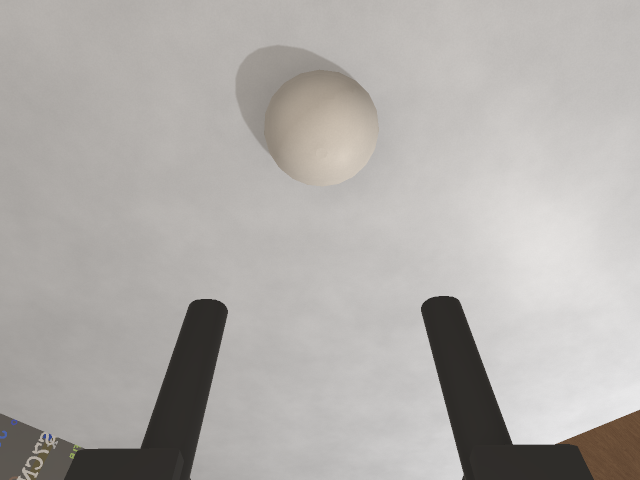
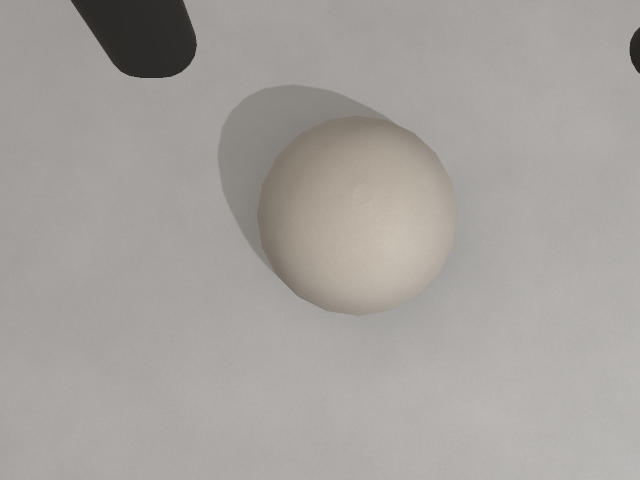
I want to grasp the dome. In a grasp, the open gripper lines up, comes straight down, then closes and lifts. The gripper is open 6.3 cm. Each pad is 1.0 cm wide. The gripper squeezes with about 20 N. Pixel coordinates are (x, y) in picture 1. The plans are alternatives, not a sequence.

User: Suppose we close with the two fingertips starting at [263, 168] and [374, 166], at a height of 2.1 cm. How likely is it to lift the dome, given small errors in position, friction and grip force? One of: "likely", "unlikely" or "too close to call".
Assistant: unlikely

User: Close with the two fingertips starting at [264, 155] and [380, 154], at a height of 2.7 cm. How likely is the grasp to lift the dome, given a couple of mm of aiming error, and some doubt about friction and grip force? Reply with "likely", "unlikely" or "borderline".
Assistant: unlikely

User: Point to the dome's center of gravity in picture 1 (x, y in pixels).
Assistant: [321, 137]
